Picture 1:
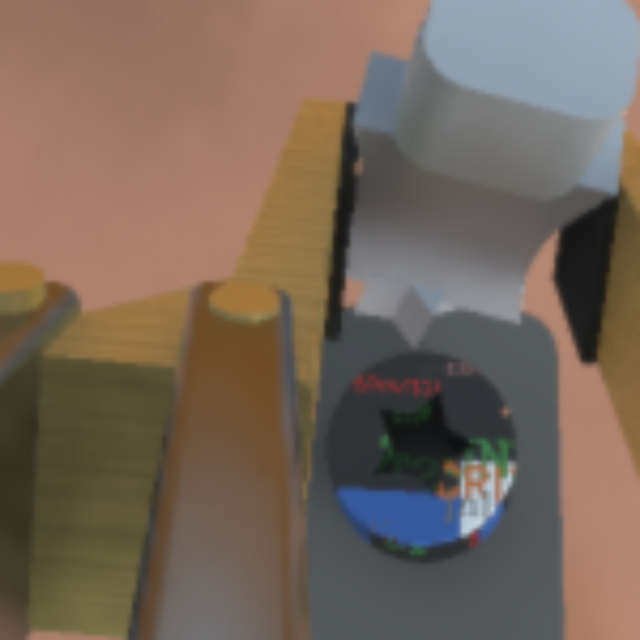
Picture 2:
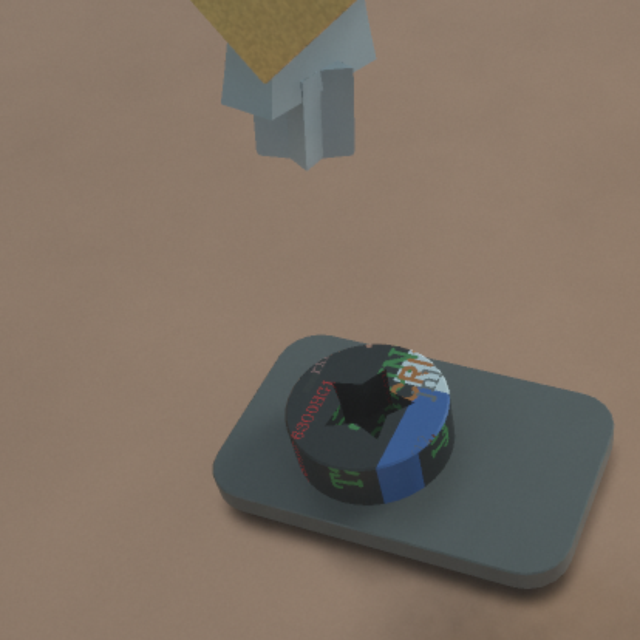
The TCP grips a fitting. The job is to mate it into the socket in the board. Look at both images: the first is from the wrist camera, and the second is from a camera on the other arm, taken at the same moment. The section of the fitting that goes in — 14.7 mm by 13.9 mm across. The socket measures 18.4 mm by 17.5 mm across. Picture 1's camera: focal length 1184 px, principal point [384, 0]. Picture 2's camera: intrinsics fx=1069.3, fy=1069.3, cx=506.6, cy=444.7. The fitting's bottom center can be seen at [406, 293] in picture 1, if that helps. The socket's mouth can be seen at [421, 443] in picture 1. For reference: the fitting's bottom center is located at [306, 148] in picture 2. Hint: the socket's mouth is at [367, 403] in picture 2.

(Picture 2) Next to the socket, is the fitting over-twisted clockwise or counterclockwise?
clockwise
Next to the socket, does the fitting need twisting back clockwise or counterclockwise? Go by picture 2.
counterclockwise
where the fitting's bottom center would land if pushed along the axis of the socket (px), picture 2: [367, 403]
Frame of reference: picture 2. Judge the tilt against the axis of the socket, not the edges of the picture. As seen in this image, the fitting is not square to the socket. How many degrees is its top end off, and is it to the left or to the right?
10 degrees, to the right
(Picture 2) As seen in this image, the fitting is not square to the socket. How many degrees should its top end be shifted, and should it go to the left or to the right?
10 degrees, to the left
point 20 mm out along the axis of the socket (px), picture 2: [350, 333]
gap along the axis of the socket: 60.8 mm
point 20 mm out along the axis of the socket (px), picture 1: [417, 402]
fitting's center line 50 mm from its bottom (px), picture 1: [495, 114]
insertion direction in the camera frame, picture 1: [0.06, 0.62, 0.78]
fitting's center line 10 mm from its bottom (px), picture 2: [302, 85]
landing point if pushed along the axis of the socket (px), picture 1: [421, 443]
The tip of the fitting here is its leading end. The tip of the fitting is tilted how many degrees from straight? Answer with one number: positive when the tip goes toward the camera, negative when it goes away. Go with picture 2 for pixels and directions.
+9°
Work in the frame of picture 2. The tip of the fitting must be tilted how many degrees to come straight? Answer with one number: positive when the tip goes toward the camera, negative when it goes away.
-9°
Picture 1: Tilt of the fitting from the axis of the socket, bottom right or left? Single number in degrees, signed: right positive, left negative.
-12
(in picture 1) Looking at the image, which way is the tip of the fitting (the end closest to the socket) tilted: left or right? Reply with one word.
left
